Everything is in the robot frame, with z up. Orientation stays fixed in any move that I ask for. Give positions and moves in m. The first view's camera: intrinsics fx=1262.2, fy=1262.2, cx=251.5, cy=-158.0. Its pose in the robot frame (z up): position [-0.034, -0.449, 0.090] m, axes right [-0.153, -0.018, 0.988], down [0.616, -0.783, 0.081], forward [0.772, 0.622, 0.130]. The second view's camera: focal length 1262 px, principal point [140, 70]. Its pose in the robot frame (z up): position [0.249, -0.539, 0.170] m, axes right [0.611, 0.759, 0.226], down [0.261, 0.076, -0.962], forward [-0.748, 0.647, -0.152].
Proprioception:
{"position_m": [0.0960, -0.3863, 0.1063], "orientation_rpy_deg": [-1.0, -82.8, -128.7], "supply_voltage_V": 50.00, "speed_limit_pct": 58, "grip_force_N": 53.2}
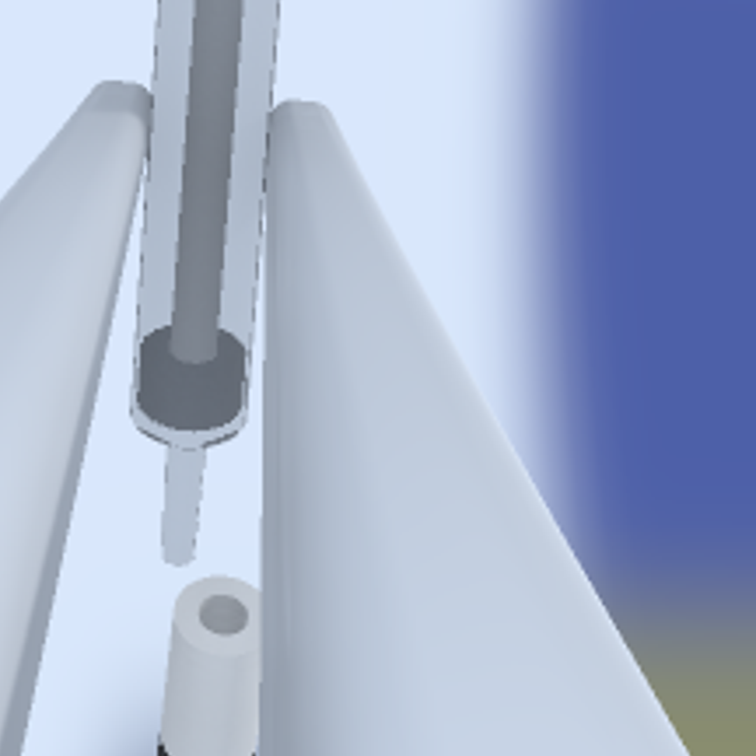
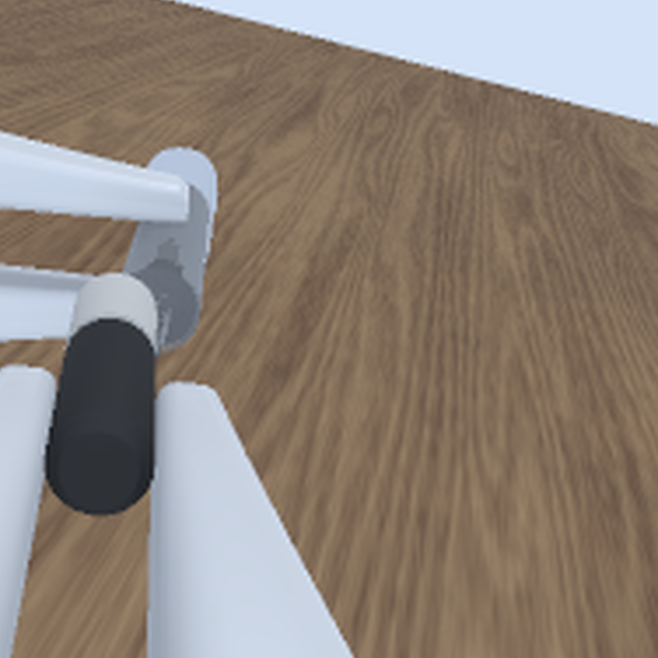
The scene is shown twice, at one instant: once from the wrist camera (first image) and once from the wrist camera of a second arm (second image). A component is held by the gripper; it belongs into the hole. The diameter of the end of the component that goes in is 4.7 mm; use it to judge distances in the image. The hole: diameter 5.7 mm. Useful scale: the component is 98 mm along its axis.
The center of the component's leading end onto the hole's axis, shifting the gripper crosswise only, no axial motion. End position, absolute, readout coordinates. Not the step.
[0.0924, -0.3906, 0.1113]

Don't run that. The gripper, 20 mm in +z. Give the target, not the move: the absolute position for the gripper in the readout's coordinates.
[0.0960, -0.3863, 0.1263]
